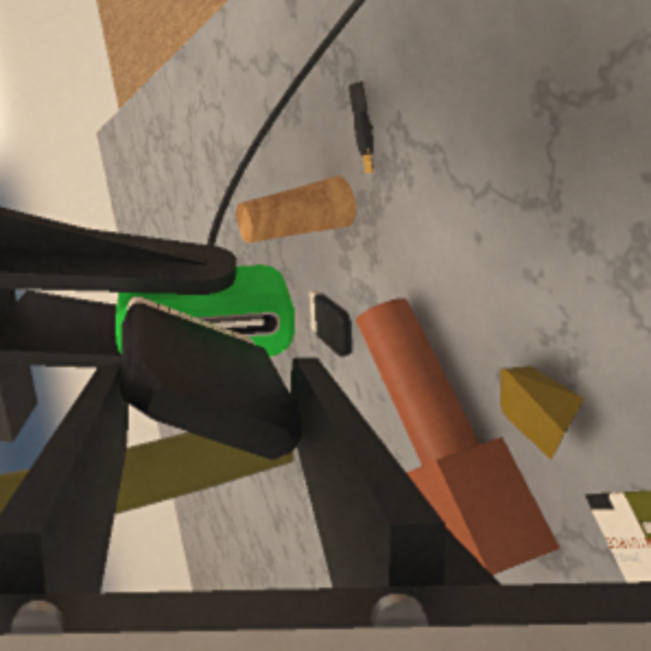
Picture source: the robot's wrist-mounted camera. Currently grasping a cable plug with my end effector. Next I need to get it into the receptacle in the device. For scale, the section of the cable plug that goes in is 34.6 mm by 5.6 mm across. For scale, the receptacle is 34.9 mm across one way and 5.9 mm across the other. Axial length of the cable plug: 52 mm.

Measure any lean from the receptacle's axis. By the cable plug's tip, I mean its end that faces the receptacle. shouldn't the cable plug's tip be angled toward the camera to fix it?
yes
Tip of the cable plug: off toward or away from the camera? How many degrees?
Away, 15°
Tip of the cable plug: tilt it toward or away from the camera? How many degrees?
Toward, 15°
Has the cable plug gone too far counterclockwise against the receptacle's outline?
No
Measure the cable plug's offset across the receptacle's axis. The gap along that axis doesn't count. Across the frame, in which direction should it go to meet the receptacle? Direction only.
right
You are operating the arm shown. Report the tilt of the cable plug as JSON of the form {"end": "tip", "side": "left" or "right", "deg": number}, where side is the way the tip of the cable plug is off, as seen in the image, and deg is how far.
{"end": "tip", "side": "left", "deg": 4}
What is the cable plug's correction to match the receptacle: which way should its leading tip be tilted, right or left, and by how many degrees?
Right, 4 degrees
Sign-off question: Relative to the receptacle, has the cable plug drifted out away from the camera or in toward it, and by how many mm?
In toward the camera, 3.7 mm
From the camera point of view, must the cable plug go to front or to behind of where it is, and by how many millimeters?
To behind, 3.7 mm
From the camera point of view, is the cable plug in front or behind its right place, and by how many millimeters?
In front, 3.7 mm
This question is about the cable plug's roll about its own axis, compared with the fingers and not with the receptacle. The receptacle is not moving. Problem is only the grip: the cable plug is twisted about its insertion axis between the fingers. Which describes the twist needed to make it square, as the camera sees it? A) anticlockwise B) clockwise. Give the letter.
A
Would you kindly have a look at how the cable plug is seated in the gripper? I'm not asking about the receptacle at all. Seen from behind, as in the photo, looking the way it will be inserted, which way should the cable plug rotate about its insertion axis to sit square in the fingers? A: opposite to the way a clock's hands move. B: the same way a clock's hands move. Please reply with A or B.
A
